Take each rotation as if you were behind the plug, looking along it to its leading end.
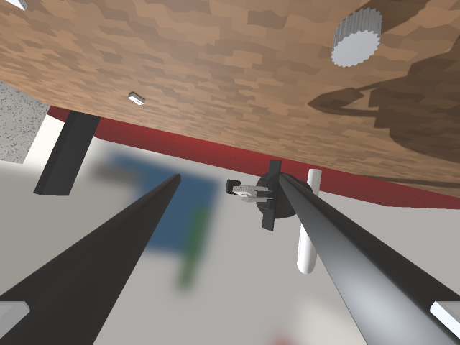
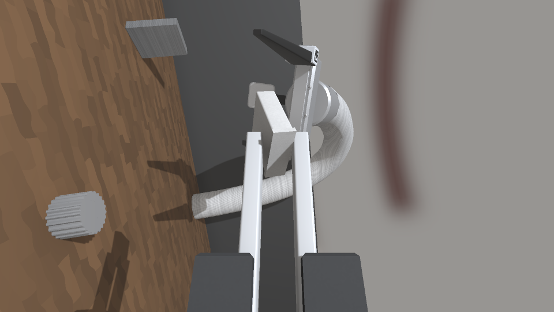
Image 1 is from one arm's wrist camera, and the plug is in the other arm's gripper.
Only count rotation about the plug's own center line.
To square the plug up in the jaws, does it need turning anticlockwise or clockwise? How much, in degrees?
Anticlockwise, 9°

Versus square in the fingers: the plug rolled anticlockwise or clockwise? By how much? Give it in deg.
Clockwise, 9°

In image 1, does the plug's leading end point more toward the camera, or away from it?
Toward
